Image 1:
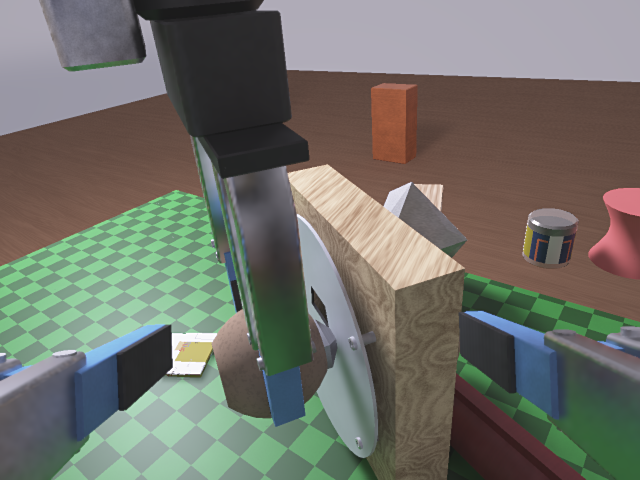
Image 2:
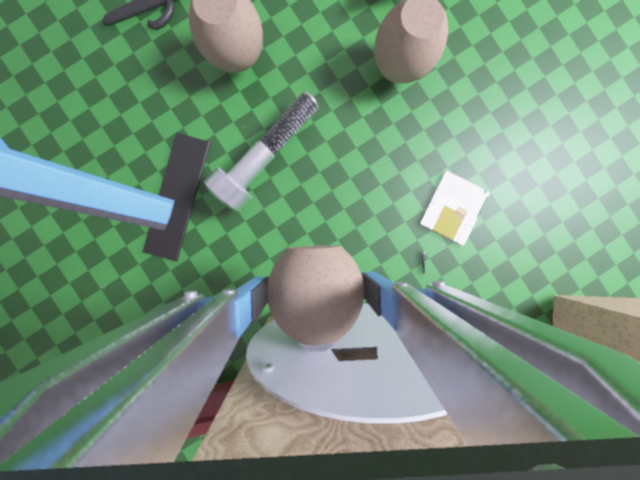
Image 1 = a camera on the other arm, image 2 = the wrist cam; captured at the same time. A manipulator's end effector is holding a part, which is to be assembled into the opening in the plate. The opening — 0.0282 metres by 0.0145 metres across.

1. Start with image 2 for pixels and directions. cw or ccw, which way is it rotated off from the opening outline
cw

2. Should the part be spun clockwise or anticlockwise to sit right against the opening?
anticlockwise

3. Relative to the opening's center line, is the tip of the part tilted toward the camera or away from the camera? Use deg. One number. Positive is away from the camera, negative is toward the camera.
0.0

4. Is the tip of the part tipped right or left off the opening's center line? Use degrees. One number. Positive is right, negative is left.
-0.1

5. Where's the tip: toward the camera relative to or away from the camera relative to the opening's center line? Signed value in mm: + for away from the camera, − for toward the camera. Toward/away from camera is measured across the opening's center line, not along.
+4

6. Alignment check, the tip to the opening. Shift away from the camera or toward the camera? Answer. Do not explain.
toward
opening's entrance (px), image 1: [319, 306]
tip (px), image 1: [333, 337]
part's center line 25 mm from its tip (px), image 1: [287, 352]
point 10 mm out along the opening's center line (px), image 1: [302, 311]
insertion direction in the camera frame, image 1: [0.93, -0.25, 0.28]
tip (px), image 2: [317, 349]
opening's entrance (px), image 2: [355, 353]
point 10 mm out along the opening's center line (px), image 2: [355, 336]
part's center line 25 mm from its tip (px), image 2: [316, 306]
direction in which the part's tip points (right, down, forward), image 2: [0.04, 1.00, 0.00]
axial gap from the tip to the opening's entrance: 1 mm
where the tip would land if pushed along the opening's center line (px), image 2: [318, 350]
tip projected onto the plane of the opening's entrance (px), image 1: [334, 336]
